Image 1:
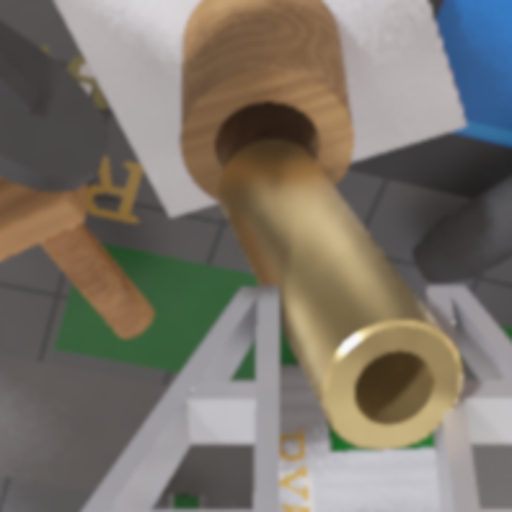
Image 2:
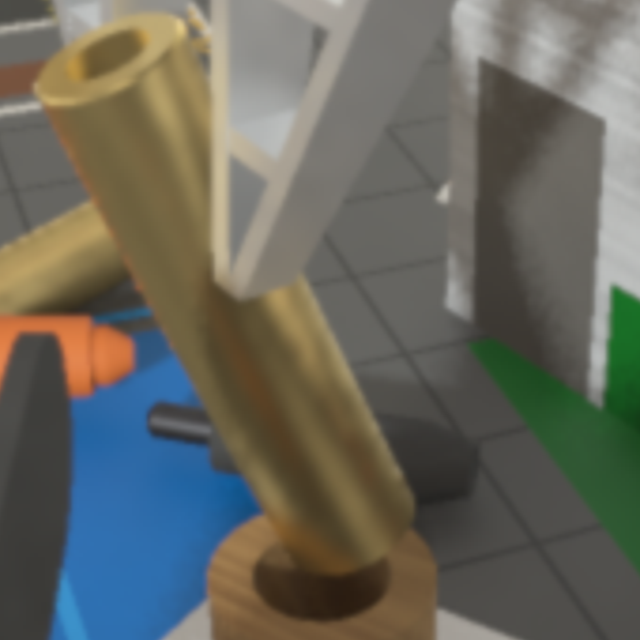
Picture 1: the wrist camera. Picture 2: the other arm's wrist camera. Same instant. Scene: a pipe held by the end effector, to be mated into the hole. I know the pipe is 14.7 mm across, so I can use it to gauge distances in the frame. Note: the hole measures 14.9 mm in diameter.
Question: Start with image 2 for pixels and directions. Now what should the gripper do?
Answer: Swing the pipe's rear end 20 deg right and 2 deg to the far side, pivoting on its leading end. Move the pipe 3.0 mm left and 2.4 mm to the near side. Then push it straight in.
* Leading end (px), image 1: (270, 190)
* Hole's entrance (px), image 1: (267, 145)
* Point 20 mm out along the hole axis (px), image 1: (273, 237)
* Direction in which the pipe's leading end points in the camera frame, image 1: [-0.22, -0.42, 0.88]
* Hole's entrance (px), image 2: (322, 575)
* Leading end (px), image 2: (349, 524)
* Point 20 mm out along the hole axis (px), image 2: (317, 427)
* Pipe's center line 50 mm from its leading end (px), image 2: (153, 147)
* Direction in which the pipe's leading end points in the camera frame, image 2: [0.35, 0.85, 0.40]
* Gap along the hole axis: 5.1 mm
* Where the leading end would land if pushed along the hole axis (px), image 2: (349, 559)
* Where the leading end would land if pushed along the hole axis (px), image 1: (269, 167)
